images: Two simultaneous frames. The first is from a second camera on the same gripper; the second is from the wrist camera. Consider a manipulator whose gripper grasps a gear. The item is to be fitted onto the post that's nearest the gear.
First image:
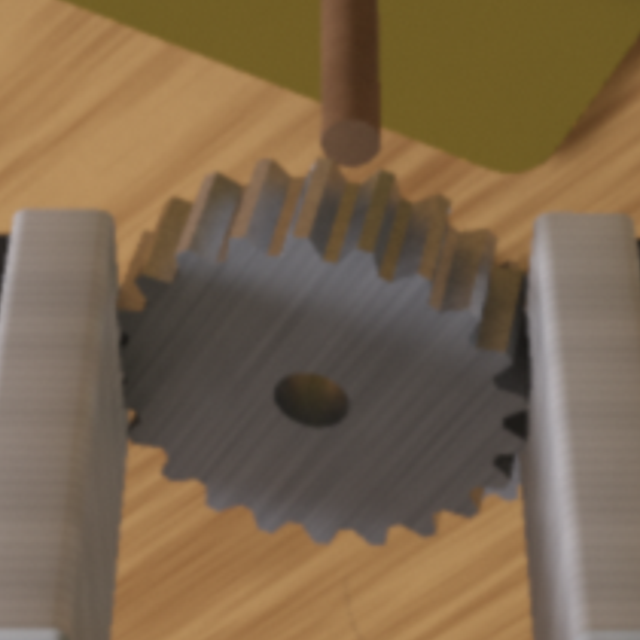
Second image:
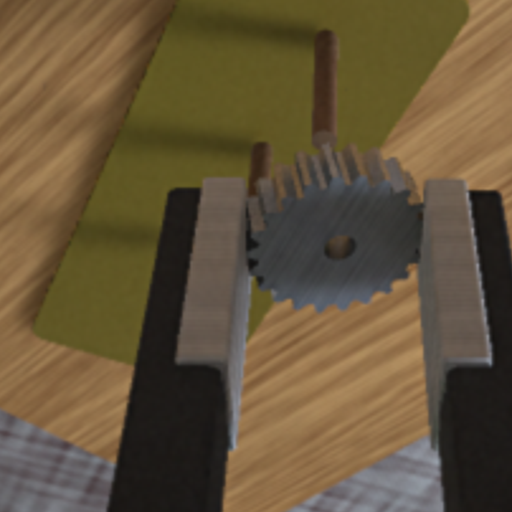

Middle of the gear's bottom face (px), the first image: (335, 320)
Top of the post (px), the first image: (351, 143)
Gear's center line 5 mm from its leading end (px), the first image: (322, 364)
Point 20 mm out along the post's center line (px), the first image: (352, 305)
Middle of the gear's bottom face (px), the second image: (330, 214)
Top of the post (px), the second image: (324, 141)
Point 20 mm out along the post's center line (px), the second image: (323, 210)
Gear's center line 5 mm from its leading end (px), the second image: (335, 233)
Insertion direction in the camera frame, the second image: [-0.01, -0.68, 0.73]
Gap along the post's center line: 21.4 mm
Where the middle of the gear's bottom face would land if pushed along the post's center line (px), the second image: (331, 140)
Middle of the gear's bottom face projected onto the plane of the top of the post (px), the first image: (335, 146)
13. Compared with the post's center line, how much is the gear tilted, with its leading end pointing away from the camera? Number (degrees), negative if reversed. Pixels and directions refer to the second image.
1
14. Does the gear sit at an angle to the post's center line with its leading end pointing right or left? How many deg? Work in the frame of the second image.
Left, 12 degrees
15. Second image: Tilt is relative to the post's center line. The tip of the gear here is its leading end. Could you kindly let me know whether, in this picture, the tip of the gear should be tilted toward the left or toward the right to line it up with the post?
The tip should be tilted toward the right.
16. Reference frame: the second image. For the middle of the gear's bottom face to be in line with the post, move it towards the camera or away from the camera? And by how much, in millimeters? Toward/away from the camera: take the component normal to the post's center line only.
Away, 0.3 mm
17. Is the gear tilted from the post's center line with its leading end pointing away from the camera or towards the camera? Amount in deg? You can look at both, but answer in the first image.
Towards, 1 degree
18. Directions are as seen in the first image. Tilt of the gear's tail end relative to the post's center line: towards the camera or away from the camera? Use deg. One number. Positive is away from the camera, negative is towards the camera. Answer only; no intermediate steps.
1
